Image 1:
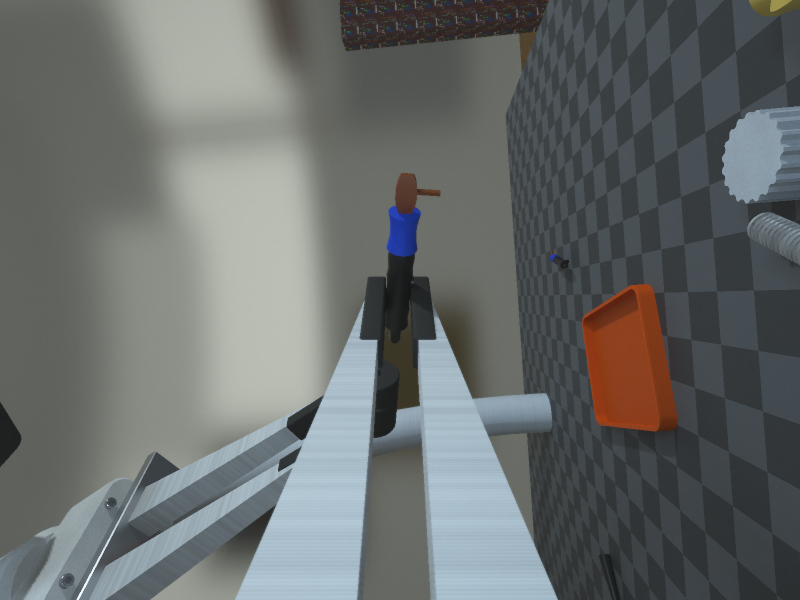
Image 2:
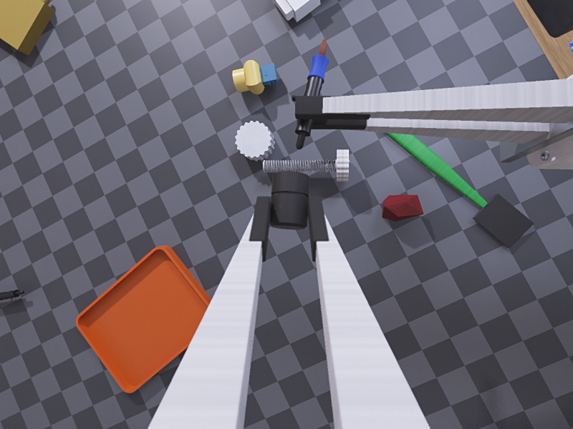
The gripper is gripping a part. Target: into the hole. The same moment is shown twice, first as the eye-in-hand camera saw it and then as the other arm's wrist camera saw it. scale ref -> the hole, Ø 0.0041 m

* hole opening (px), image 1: (375, 372)
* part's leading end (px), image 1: (394, 341)
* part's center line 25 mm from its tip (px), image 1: (399, 281)
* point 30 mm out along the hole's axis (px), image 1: (378, 299)
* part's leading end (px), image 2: (298, 148)
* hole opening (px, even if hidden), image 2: (291, 176)
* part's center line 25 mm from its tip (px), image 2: (310, 101)
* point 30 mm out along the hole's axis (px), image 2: (295, 115)
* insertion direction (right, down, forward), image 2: [-0.07, 0.98, -0.17]
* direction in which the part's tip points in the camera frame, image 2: [-0.23, 0.96, -0.15]
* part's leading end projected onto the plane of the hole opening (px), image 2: (296, 179)
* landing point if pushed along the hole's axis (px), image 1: (392, 377)
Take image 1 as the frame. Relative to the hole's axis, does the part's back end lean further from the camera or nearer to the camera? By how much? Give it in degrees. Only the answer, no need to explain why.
10° nearer
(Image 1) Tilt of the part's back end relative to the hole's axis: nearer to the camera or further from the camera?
nearer
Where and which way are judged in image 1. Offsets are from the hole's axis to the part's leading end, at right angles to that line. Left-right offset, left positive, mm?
-6 mm
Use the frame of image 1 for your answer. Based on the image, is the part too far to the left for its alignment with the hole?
No
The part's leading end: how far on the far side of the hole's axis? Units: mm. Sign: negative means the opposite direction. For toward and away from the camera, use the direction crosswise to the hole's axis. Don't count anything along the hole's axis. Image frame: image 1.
-2
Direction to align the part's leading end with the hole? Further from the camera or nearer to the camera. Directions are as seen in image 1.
further
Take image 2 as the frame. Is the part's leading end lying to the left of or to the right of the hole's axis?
right
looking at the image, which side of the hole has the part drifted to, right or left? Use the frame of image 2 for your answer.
right
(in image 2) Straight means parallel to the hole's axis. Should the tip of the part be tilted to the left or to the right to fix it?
The tip should be tilted to the right.
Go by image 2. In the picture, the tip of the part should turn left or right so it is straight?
right
